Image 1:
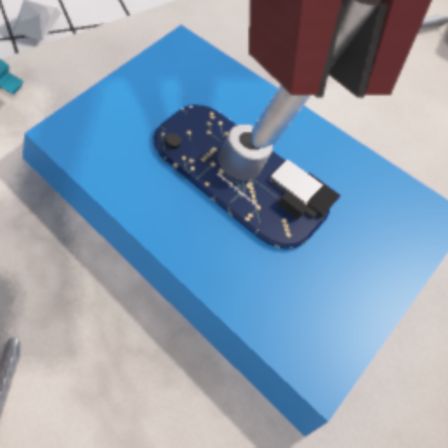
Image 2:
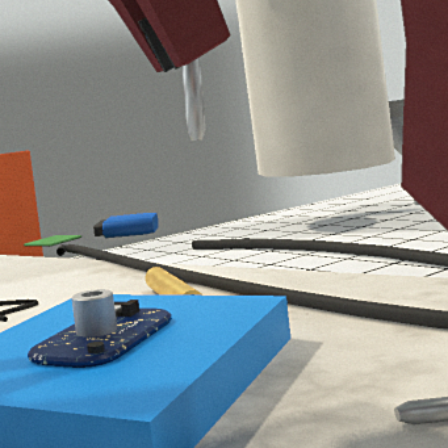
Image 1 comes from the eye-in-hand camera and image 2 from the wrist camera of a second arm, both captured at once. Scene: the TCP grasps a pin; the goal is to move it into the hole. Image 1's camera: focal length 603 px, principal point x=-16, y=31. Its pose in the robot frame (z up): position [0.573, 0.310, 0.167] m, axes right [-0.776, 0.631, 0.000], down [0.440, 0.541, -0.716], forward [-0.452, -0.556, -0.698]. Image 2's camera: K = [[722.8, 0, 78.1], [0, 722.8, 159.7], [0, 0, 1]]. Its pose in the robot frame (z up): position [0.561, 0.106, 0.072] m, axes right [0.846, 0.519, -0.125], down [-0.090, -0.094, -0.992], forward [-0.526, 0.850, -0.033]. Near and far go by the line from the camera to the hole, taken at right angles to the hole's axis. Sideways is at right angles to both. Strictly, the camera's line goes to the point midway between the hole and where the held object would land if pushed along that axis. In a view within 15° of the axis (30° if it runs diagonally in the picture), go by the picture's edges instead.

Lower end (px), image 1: x=259, y=142
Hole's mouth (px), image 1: x=250, y=141
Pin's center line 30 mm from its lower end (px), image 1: x=327, y=43
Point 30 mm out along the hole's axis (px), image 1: x=288, y=68
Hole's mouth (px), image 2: x=91, y=293
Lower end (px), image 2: x=197, y=140
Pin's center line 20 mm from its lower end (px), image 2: x=191, y=67
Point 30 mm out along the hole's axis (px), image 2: x=78, y=190
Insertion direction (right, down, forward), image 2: [0.13, 0.99, 0.03]
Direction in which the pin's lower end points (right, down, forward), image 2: [0.08, 1.00, -0.02]
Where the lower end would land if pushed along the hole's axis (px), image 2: x=214, y=285
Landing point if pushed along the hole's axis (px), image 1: x=207, y=238
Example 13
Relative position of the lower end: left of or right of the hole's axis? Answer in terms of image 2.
Right
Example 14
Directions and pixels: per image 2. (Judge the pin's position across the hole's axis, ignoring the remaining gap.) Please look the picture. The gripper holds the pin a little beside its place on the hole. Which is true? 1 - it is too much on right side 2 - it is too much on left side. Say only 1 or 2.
1
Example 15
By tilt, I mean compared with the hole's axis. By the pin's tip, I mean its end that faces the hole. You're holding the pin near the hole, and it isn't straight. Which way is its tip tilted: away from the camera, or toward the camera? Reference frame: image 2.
toward
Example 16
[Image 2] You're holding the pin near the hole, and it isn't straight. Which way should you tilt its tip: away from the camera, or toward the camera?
away
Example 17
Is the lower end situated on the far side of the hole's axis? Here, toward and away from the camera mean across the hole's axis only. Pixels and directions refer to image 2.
No
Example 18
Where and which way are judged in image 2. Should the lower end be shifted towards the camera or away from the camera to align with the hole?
Away
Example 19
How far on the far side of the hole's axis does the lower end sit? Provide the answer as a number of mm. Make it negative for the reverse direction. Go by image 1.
-34.9
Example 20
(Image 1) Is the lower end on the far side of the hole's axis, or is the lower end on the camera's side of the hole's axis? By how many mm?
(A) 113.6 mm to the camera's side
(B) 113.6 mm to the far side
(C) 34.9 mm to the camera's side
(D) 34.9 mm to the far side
C
